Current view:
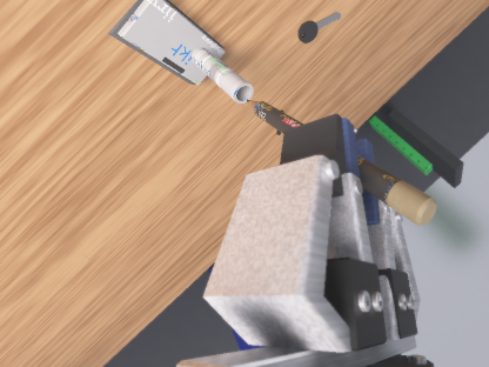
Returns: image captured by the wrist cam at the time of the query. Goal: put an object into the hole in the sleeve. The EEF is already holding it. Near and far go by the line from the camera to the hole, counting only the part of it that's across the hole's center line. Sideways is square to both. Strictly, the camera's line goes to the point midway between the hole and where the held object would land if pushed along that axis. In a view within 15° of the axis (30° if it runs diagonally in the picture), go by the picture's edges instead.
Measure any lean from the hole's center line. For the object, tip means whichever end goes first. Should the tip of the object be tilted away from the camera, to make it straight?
No
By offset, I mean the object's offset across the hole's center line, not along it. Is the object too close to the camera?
Yes.
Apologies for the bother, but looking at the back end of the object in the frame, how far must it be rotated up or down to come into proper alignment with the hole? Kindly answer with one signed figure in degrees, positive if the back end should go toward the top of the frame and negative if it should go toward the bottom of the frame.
-5°
